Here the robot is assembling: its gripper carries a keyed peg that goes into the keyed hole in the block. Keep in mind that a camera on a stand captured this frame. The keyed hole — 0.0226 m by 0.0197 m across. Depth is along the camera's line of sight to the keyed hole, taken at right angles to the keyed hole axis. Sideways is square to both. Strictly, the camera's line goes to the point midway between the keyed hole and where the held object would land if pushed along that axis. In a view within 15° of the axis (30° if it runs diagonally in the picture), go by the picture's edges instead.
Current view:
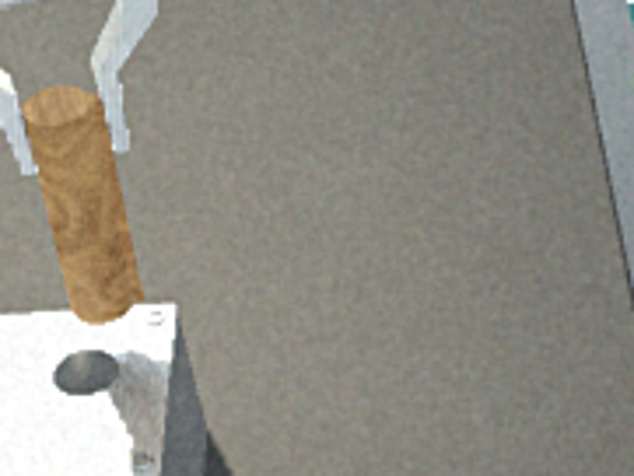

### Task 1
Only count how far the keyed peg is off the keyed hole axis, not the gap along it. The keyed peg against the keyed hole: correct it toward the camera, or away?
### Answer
toward the camera
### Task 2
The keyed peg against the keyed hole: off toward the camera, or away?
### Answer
away
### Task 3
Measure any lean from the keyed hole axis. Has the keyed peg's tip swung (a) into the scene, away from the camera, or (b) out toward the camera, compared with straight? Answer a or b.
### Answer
b
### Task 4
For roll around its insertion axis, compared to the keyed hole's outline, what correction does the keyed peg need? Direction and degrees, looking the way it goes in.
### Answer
Clockwise 15°
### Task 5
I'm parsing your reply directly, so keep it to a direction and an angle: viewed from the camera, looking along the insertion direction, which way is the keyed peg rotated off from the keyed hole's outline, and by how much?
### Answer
counterclockwise 15°
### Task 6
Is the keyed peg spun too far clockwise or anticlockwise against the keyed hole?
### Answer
anticlockwise
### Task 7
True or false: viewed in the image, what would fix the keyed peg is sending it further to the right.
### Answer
False
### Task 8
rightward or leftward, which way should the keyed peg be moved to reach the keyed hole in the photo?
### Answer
leftward
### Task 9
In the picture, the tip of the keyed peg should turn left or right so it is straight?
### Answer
right
